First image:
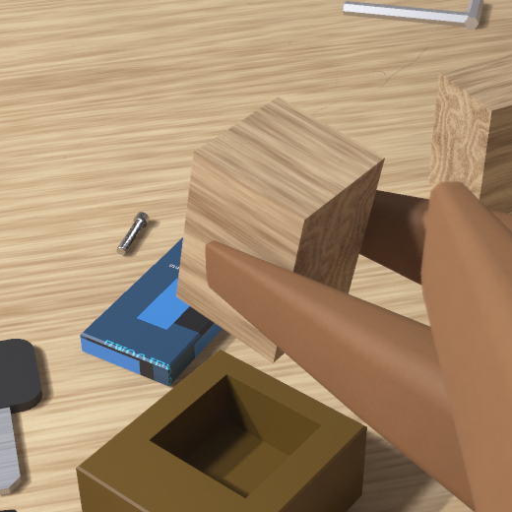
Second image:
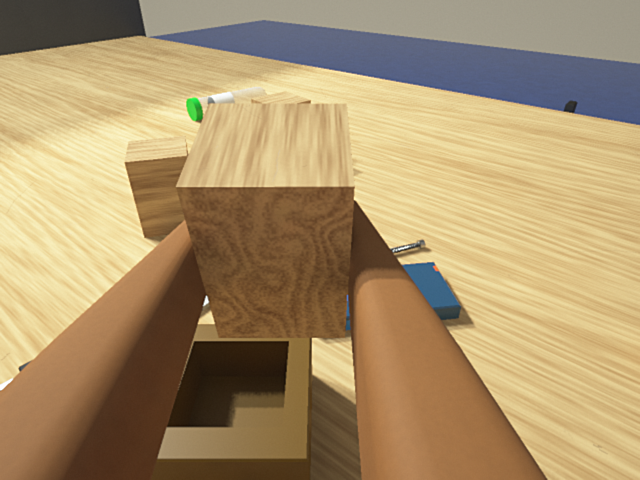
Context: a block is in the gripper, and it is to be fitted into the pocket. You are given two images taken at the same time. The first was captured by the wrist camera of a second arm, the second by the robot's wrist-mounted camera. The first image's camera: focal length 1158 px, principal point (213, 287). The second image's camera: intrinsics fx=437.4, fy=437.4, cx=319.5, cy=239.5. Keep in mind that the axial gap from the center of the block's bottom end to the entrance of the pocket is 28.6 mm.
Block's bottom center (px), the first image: (262, 297)
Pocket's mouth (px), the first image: (235, 432)
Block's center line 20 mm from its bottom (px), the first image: (275, 232)
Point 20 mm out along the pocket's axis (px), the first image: (234, 368)
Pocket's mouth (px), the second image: (233, 379)
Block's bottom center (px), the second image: (285, 289)
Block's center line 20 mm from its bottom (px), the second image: (280, 227)
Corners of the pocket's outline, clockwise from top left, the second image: (193, 340), (289, 340), (282, 427), (165, 427)
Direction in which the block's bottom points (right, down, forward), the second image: [0.00, 0.72, 0.69]
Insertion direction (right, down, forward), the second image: [0.00, 0.83, 0.55]
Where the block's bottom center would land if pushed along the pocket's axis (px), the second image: (289, 368)
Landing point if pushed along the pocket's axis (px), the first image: (262, 390)

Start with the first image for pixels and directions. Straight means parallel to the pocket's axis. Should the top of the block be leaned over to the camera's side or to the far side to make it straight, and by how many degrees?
To the far side, 6 degrees.

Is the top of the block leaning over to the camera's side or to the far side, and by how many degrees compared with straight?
To the camera's side, 6 degrees.

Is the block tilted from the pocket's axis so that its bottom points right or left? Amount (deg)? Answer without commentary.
8° left

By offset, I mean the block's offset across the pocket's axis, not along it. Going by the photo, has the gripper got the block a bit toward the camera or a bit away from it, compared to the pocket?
A bit away from the camera, 14 mm.

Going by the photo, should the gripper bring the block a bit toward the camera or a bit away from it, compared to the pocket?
A bit toward the camera, 14 mm.
